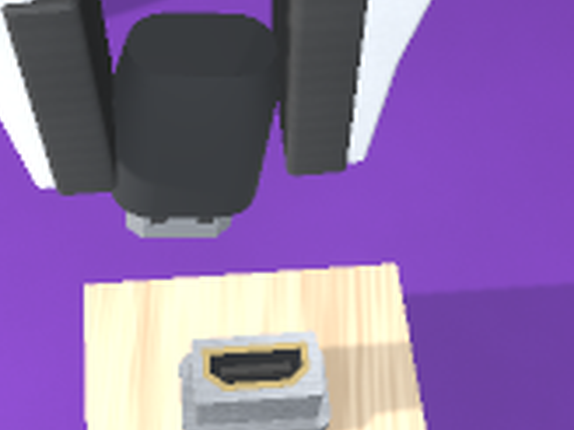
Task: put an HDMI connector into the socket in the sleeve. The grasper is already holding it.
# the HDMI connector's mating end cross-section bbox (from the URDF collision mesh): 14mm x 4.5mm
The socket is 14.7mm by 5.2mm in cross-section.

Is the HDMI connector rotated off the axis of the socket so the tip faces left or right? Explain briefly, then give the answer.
Tip at [178, 224]
30 mm back along its center line: [197, 82]
If it were straight, that would be at [173, 94]
The difference has a component of 23.2 px right
At about 8.82 px/mm, that's 23.2 / 8.82 = 2.6 mm
Its back end leans asin(2.6 / 30) = 5° that way, so its tip points left
Final answer: Left

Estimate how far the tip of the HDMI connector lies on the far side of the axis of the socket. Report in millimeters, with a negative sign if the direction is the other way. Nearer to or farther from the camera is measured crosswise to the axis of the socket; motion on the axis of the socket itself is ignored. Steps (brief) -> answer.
Tip at [178, 224], socket at [256, 366]
Gap along the axis ≈ 36.9 mm
Pushed straight in, it lands at [182, 335]
Its miss has a component of 28.9 px away from the camera
Scale that way ≈ 5.81 px/mm
Offset = 28.9 / 5.81 = 5.0 mm
Final answer: 5.0

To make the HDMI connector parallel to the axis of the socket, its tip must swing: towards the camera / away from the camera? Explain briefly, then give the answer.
If it were straight, the HDMI connector would be seen about 29° from end-on
It's seen about 33° from end-on
Its back end leans 33 - 29 = 4° away from the camera, so its tip points towards the camera
Final answer: Away

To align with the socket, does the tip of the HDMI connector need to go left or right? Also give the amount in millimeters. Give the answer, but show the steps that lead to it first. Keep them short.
Tip at [178, 224], socket at [256, 366]
Gap along the axis ≈ 36.9 mm
Pushed straight in, it lands at [182, 335]
Its miss has a component of 74.3 px left
Scale that way ≈ 6.25 px/mm
Offset = 74.3 / 6.25 = 11.9 mm
Final answer: Right, 11.9 mm
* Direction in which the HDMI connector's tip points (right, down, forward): [-0.10, 0.58, 0.81]
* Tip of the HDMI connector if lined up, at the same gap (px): [266, 259]
